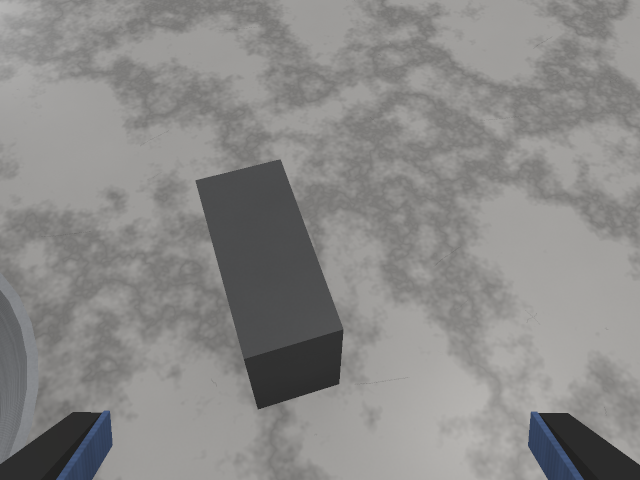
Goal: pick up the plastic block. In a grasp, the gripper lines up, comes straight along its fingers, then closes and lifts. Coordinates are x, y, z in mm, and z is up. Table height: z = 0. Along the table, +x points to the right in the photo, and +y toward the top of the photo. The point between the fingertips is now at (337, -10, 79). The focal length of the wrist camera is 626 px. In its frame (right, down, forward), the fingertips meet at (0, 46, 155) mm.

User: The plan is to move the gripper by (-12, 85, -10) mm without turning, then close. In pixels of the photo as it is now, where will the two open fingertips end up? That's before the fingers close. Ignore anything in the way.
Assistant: (130, 178) and (439, 178)

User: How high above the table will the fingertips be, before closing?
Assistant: 69 mm

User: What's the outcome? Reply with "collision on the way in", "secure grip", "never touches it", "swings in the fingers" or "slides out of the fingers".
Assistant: never touches it
